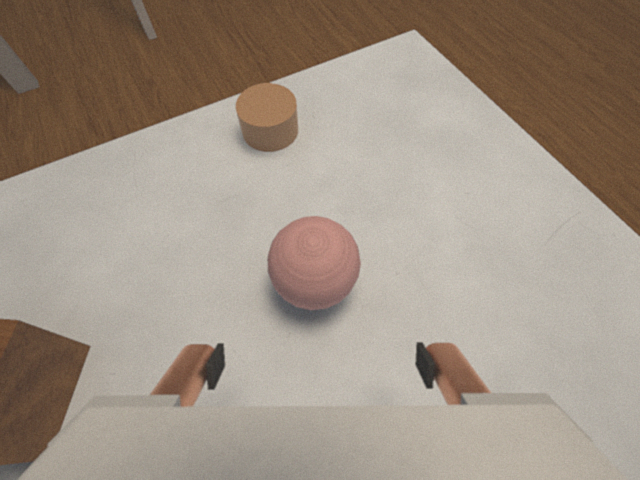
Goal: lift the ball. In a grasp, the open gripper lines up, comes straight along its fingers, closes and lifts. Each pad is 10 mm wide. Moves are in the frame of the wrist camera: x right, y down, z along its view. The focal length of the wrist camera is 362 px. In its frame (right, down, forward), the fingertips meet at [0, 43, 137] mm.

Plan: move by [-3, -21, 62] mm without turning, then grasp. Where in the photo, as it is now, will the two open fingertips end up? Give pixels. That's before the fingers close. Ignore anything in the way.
[249, 280] and [381, 279]

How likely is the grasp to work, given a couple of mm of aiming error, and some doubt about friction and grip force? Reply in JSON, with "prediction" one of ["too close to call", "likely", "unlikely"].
{"prediction": "unlikely"}

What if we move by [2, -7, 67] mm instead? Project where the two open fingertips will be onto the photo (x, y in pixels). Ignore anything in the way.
[259, 305] and [387, 304]

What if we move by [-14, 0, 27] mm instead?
[209, 335] and [368, 334]

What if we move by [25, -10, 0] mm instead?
[291, 329] and [482, 328]

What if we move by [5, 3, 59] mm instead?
[263, 325] and [396, 324]

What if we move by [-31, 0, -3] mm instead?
[138, 356] and [333, 355]

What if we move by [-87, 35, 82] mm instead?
[117, 369] and [236, 368]

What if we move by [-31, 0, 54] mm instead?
[193, 321] and [330, 321]

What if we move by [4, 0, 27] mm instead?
[249, 335] and [408, 334]
